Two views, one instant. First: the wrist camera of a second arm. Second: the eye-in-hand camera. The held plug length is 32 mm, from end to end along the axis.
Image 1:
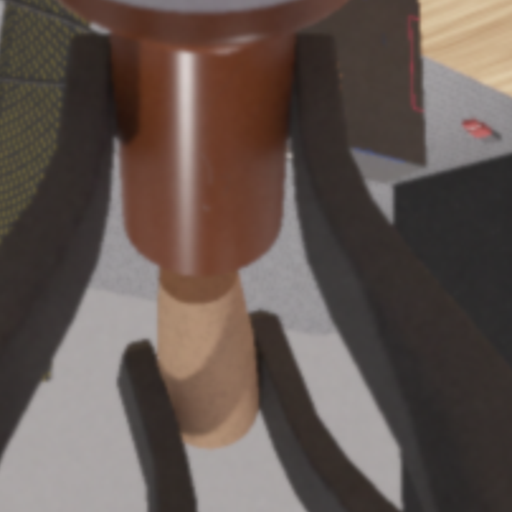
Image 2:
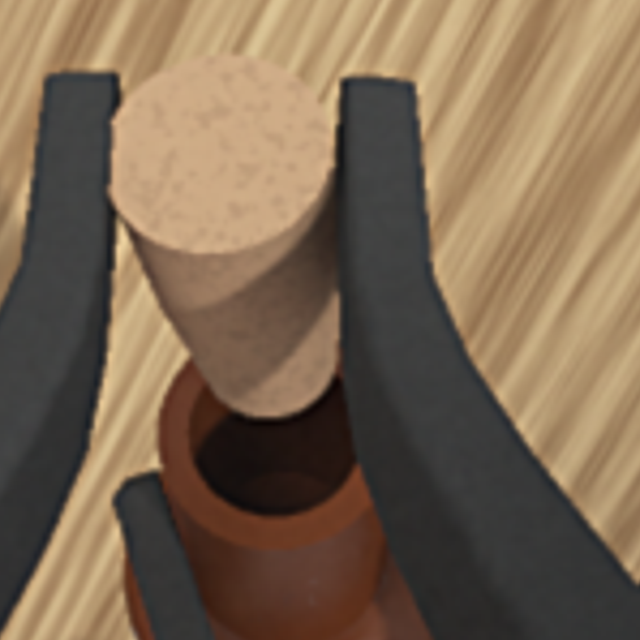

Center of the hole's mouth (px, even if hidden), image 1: [202, 213]
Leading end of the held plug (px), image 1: [198, 271]
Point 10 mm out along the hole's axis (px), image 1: [202, 267]
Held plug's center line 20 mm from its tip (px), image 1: [206, 359]
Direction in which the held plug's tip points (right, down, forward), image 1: [-0.06, -0.78, -0.62]
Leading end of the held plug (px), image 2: [269, 352]
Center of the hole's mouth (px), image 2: [274, 431]
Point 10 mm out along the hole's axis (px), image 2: [270, 387]
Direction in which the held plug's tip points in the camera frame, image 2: [0.15, 0.55, 0.82]
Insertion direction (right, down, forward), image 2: [0.08, 0.53, 0.84]
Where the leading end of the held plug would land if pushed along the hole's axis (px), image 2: [274, 411]
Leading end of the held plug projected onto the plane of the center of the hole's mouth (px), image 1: [197, 203]
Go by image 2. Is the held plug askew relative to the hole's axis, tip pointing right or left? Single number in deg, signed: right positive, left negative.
4
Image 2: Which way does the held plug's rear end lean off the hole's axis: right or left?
Left
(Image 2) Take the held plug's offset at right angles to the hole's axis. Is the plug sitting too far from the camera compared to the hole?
Yes
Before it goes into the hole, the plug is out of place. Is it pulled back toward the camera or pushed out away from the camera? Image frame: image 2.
Pushed out
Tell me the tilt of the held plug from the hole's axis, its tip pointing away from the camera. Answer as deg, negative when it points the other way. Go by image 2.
-1
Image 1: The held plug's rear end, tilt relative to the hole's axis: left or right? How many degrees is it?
3° right
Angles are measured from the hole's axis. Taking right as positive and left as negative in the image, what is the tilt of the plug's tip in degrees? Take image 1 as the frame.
-3°
